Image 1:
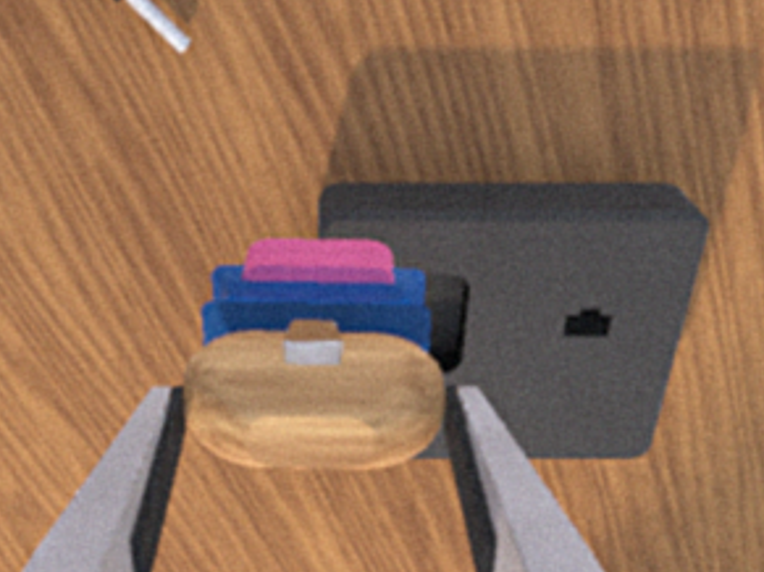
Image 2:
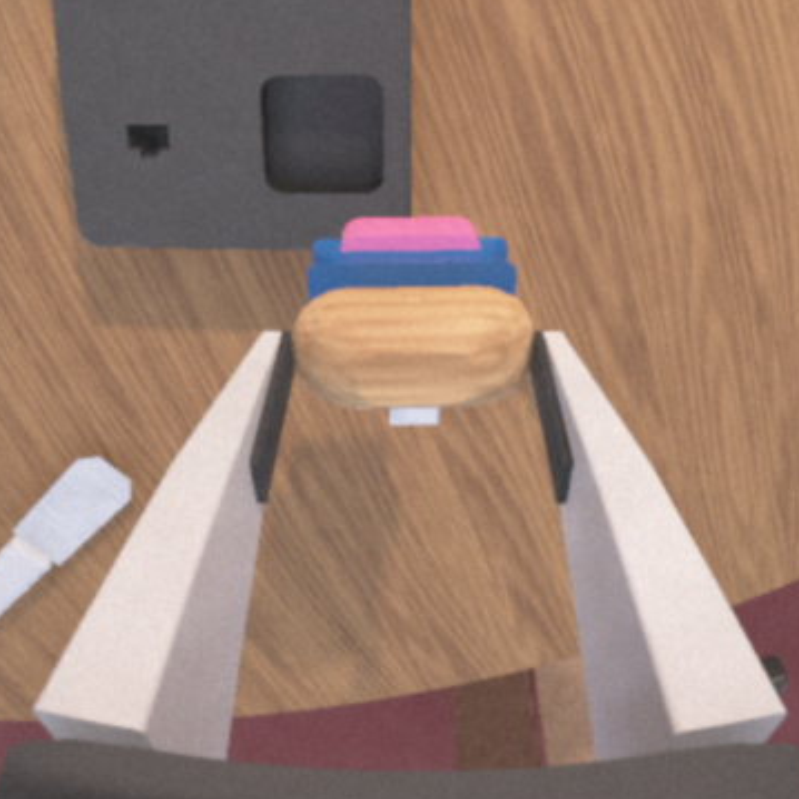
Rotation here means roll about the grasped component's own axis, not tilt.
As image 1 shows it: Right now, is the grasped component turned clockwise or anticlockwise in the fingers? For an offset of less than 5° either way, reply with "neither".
neither
